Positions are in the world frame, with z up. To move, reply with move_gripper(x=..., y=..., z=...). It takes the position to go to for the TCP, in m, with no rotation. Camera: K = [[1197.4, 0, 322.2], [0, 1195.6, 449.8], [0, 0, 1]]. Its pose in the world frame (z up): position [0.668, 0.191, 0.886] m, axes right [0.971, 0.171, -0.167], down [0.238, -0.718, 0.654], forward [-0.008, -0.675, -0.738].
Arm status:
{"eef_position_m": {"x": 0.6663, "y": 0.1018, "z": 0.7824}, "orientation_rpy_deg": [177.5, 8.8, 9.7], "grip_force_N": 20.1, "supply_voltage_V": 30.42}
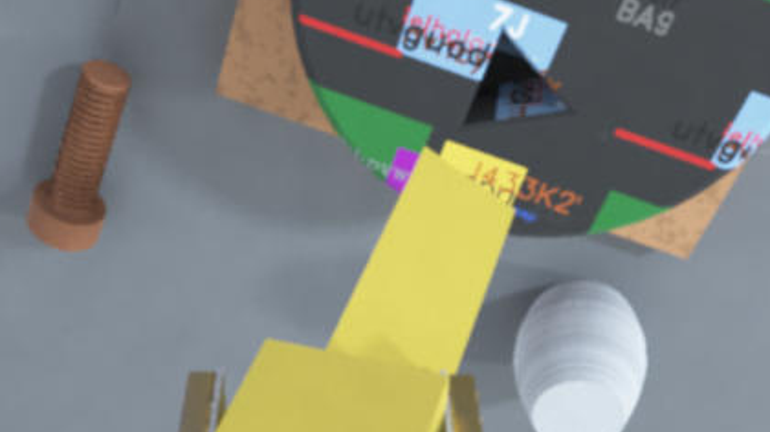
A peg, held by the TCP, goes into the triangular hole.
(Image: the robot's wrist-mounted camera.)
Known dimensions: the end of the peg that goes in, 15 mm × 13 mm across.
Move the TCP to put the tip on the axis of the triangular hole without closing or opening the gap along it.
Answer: move_gripper(x=0.6718, y=0.1049, z=0.7824)
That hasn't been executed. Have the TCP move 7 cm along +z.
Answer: move_gripper(x=0.6663, y=0.1018, z=0.8524)
